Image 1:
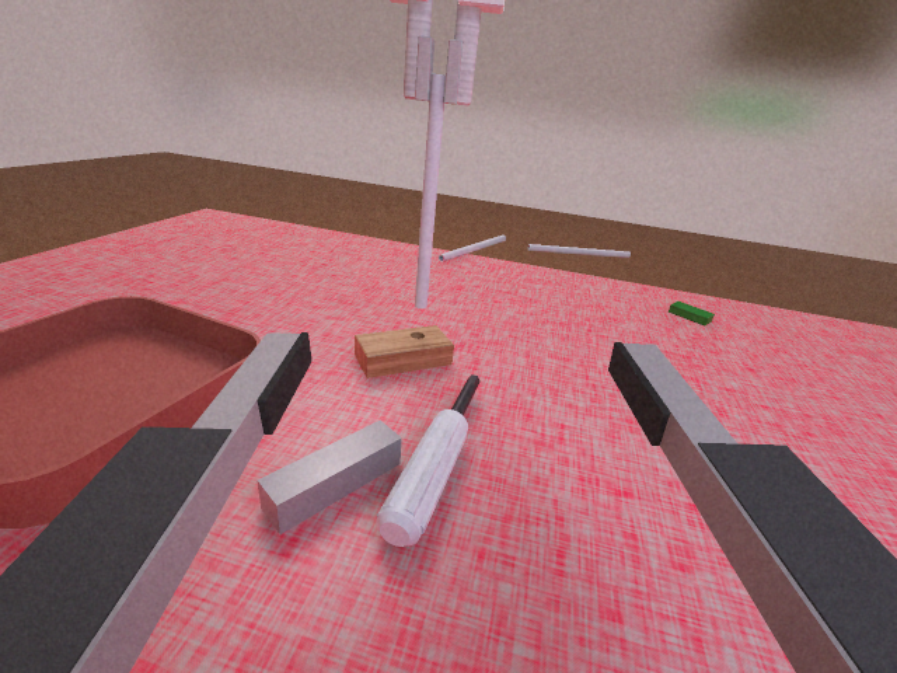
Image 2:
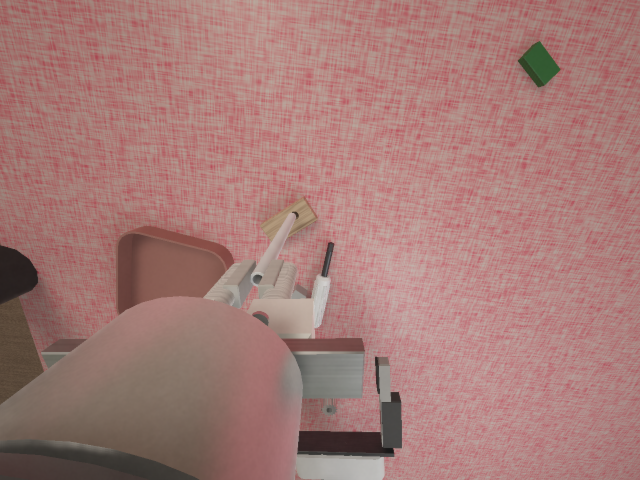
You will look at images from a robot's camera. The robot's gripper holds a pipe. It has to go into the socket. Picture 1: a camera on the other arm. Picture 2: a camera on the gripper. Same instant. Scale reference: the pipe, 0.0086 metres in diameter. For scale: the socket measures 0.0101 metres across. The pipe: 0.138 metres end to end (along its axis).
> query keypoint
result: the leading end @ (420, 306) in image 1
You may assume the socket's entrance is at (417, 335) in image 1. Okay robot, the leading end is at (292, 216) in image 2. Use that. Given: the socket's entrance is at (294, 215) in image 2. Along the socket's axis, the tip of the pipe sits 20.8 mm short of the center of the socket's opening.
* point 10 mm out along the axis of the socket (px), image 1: (418, 322)
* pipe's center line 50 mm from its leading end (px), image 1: (426, 234)
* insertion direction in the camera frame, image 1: [-0.10, 0.88, 0.47]
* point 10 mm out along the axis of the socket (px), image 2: (293, 217)
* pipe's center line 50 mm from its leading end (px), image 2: (284, 230)
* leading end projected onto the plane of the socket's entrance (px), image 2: (294, 212)
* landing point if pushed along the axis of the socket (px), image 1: (418, 332)

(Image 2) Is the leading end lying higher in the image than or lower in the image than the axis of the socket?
higher

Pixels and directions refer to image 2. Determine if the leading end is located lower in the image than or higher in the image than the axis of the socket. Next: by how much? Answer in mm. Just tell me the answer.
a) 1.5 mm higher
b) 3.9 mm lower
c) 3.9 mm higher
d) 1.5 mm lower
c

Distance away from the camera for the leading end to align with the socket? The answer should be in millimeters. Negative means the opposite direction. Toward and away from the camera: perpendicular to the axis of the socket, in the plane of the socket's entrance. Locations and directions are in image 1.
-3.9

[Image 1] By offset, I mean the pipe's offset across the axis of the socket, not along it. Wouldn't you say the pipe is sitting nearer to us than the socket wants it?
No
